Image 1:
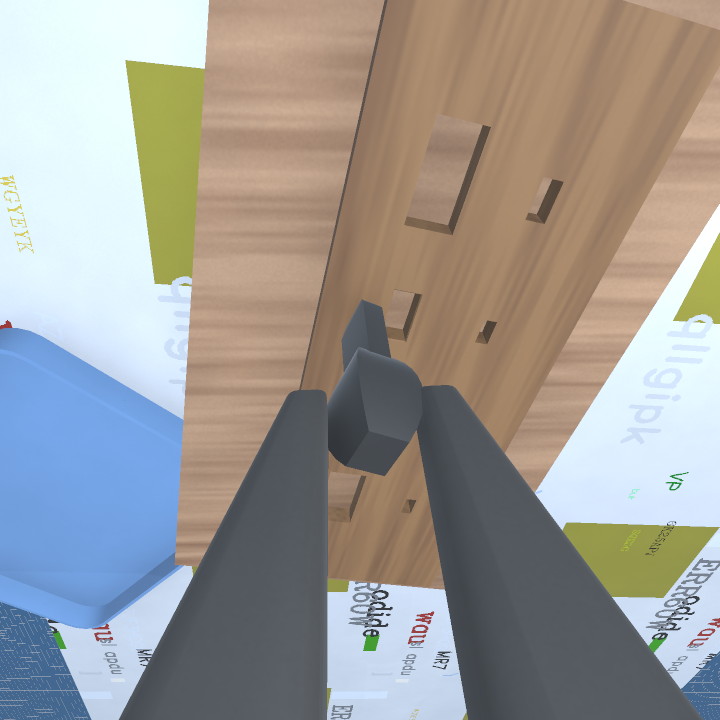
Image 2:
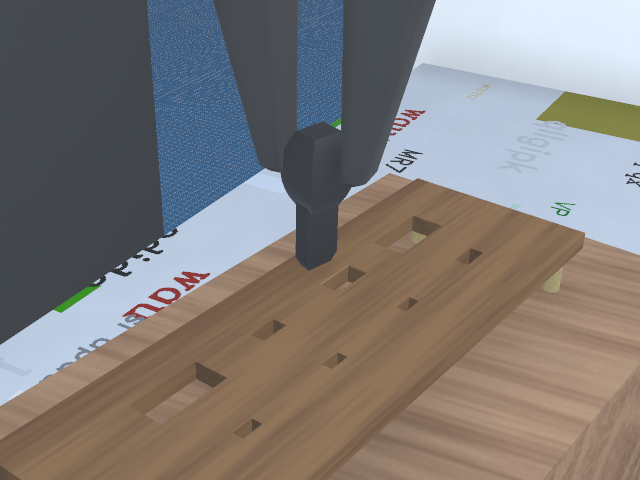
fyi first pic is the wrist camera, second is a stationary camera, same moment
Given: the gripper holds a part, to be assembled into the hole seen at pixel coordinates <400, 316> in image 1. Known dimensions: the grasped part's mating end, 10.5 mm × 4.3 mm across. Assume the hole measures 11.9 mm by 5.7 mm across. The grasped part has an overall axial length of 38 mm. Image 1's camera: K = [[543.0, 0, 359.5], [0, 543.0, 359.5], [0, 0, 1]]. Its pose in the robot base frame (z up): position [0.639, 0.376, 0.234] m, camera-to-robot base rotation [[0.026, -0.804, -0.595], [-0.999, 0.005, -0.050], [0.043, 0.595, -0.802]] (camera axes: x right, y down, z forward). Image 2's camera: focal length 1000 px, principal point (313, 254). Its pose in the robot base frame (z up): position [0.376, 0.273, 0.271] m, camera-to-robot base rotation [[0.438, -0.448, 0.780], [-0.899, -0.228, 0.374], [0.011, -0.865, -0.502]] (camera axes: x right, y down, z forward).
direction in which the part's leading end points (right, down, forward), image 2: [-0.02, 0.84, 0.54]
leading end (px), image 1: (360, 315)
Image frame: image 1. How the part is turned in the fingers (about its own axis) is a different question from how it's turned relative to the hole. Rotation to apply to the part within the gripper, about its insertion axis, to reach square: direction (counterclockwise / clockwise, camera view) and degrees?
counterclockwise, 25°
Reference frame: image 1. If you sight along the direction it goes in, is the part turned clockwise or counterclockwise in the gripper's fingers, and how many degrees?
Clockwise, 25 degrees
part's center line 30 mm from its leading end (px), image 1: (372, 417)
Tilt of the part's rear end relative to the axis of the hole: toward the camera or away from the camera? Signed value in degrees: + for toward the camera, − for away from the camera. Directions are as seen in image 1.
-2
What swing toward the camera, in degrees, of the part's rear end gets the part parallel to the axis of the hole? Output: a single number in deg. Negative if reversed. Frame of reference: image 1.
2
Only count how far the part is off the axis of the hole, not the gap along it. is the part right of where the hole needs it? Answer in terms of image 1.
no
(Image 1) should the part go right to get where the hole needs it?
yes
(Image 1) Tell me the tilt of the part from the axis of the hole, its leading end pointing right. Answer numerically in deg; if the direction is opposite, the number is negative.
-1
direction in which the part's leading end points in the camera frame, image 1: [-0.07, -0.62, 0.78]
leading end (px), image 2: (316, 263)
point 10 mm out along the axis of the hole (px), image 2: (344, 244)
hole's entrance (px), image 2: (343, 278)
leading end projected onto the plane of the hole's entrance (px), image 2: (316, 268)
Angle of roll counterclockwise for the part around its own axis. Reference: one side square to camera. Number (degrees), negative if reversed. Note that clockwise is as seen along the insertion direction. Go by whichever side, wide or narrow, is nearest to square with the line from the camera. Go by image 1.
-31
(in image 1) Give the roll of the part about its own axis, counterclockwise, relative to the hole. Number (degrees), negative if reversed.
-11
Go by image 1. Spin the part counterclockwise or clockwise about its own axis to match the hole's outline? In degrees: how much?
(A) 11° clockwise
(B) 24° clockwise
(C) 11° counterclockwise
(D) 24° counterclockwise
C
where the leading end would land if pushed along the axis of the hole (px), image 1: (360, 311)
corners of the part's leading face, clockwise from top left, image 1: (361, 299), (375, 304), (359, 331), (346, 327)
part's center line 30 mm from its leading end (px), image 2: (318, 160)
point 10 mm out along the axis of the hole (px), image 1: (405, 343)
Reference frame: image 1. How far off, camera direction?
2.6 mm too close to the camera.
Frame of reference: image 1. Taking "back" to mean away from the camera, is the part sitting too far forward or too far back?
too far forward
